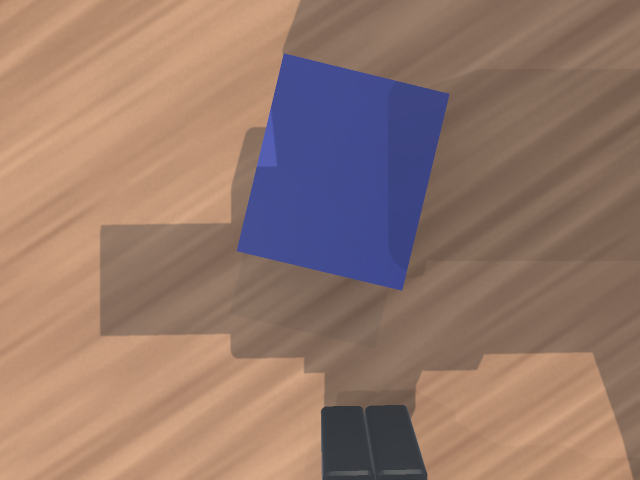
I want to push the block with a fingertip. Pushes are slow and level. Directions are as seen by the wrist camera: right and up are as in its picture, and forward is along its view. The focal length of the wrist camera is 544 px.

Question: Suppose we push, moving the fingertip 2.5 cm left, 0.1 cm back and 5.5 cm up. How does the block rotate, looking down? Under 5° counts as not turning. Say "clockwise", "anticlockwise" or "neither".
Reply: clockwise

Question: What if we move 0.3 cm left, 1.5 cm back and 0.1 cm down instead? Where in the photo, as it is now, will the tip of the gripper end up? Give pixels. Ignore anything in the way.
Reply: [353, 472]

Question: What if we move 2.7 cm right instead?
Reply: [490, 434]

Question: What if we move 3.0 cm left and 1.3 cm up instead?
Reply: [220, 371]
